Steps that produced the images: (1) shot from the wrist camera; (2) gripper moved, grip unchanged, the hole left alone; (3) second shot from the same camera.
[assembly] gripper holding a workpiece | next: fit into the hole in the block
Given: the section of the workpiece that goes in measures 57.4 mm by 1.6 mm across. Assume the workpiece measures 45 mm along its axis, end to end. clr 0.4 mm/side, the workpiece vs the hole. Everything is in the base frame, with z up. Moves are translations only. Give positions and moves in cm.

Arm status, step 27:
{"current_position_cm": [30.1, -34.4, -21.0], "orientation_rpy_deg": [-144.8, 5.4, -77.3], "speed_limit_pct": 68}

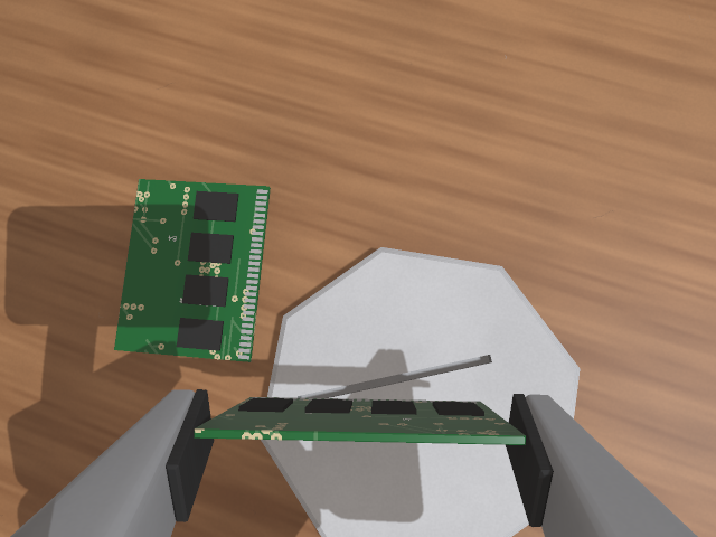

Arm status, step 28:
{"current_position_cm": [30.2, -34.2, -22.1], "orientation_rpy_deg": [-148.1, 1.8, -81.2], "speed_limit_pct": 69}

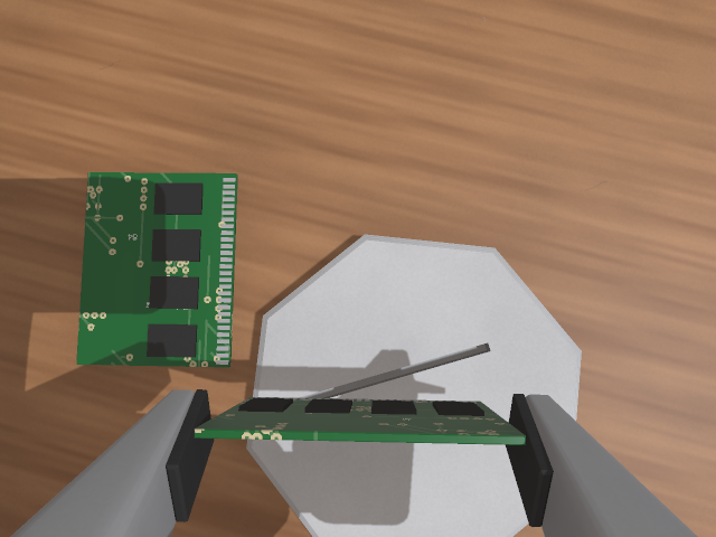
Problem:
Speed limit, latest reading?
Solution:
69%
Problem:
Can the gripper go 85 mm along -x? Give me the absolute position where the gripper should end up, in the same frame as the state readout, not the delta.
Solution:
[21.7, -34.2, -22.1]
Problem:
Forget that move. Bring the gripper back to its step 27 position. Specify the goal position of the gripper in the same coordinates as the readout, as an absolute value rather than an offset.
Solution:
[30.1, -34.4, -21.0]
